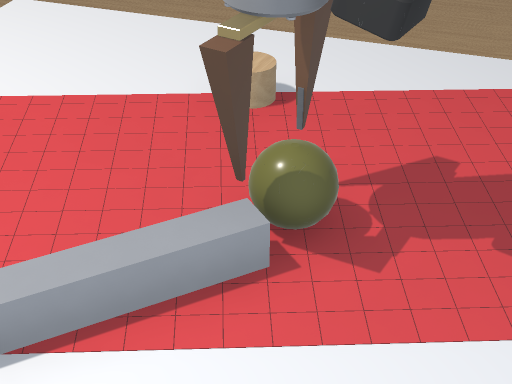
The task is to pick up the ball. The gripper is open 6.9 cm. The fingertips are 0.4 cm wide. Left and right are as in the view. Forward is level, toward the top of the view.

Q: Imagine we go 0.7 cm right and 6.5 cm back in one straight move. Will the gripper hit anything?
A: Yes.
